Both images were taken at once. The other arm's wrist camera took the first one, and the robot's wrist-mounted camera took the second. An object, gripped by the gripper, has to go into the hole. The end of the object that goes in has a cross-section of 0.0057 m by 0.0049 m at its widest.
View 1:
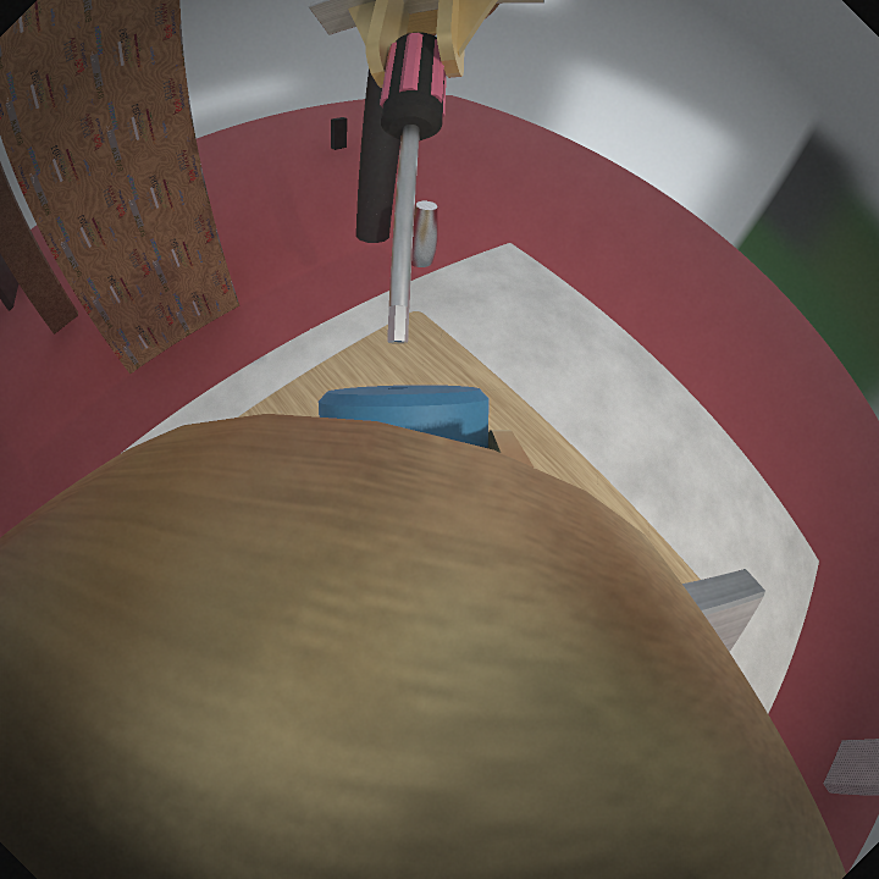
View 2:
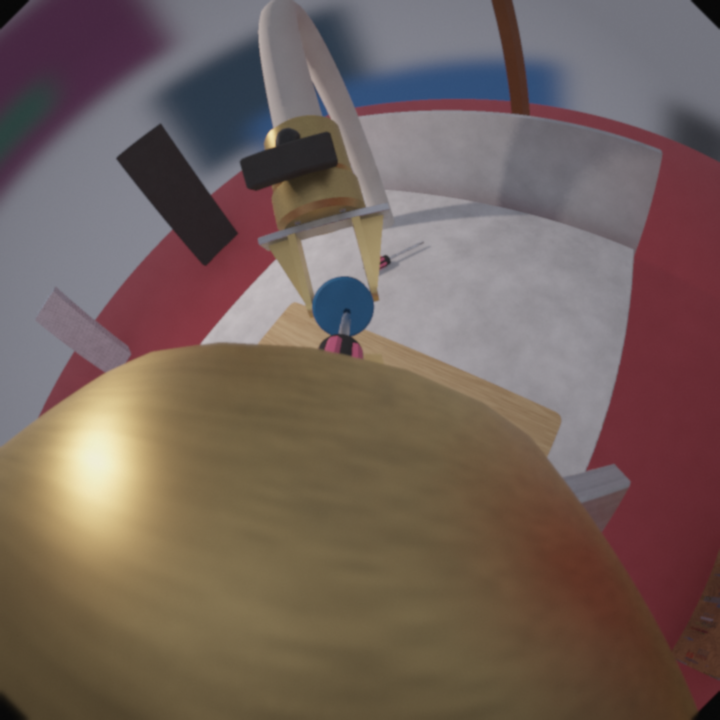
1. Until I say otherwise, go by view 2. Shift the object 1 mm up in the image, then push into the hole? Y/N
No. Swing the object's rear end 5° up in the image, pivoting on its tip. Turn it 13° counterclockwise, as seen from its rear end. Then make that move, and slide it straight in.
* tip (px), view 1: [397, 343]
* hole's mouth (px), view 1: [398, 388]
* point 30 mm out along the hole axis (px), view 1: [397, 278]
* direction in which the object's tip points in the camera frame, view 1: [-0.03, 0.99, 0.12]
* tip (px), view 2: [346, 316]
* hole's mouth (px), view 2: [346, 312]
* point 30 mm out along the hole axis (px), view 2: [345, 318]
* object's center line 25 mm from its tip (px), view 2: [345, 325]
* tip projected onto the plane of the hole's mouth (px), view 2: [347, 313]
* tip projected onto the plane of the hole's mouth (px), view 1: [398, 387]
